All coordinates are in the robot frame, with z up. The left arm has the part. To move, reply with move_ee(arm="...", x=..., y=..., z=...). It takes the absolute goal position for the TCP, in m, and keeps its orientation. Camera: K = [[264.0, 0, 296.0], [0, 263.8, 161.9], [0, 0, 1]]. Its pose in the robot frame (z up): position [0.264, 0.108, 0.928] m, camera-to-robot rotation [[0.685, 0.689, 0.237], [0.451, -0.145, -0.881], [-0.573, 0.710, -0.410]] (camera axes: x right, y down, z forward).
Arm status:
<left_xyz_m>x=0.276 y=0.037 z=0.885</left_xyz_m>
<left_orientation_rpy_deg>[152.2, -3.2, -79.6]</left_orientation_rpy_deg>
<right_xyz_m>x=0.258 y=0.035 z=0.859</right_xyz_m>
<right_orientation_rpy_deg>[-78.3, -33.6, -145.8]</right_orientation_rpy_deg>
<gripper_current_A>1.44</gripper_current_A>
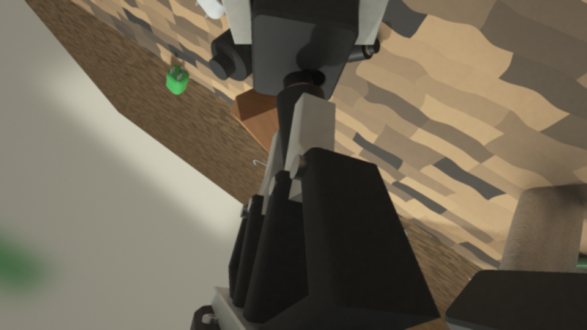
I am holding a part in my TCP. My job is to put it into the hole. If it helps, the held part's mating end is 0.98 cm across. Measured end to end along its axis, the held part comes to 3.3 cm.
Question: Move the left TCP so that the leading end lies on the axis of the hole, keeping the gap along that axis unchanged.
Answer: move_ee(arm="left", x=0.281, y=0.035, z=0.882)
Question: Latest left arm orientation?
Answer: [152.2, -3.2, -79.6]
